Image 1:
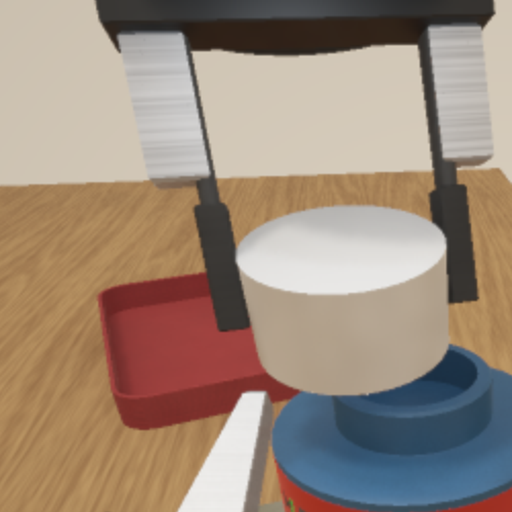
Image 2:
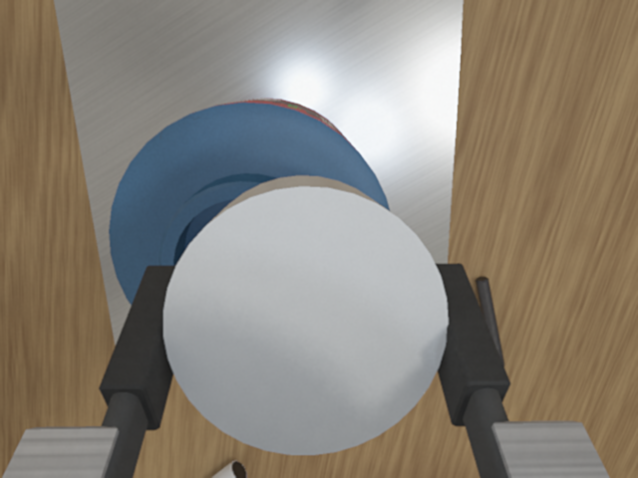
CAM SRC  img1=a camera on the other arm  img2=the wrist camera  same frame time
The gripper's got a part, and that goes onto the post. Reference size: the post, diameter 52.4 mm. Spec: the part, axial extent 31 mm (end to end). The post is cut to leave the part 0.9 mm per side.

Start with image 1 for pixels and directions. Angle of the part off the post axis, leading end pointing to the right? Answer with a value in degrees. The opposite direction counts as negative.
0

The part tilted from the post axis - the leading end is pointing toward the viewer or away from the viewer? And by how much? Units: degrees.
Away, 6°

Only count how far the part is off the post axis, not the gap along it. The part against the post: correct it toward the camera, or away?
away

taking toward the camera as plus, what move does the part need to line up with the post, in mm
-3.9 mm

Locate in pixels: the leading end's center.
(355, 341)

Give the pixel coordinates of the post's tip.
(411, 373)

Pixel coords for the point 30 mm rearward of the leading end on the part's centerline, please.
(343, 248)

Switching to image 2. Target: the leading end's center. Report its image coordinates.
(303, 283)

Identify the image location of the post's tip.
(246, 269)

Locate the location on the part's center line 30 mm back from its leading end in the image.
(307, 327)

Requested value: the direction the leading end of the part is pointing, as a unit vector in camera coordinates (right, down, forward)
[-0.04, -0.19, 0.98]

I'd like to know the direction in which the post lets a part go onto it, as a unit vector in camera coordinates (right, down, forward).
[-0.02, -0.30, 0.95]

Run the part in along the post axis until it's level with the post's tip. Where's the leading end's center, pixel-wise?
(303, 264)

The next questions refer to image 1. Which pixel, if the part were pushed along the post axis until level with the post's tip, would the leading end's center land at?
(359, 383)
